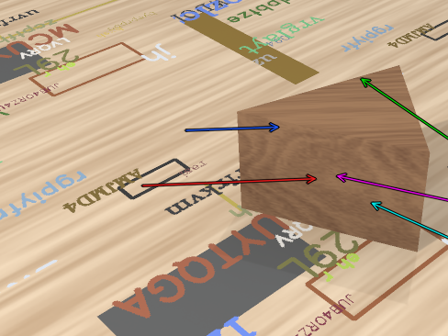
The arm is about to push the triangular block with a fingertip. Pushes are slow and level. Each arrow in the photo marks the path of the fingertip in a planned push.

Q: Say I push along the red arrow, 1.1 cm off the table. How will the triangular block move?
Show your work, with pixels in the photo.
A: The push goes from (142, 185) to (314, 178).
In the photo, it goes mostly right.
The center of mass is at (352, 157). Projected to the push's height, it's at (351, 178).
The push's line passes through the center of mass.
Pushing right, through the center of mass, slides it with almost no turn.
Answer: It slides along with almost no turn.
